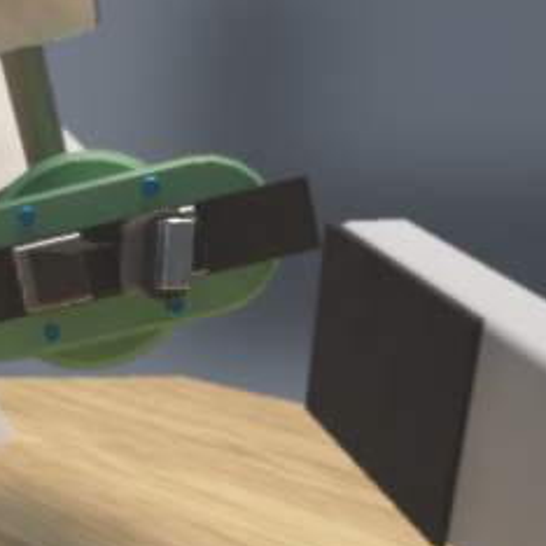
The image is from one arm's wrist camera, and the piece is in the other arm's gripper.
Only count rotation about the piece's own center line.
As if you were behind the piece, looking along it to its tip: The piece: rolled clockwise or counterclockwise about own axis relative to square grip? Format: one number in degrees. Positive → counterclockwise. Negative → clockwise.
16
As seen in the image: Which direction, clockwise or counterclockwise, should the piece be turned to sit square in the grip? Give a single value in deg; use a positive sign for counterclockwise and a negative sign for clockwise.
16
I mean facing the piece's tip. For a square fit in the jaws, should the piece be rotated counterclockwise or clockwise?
counterclockwise
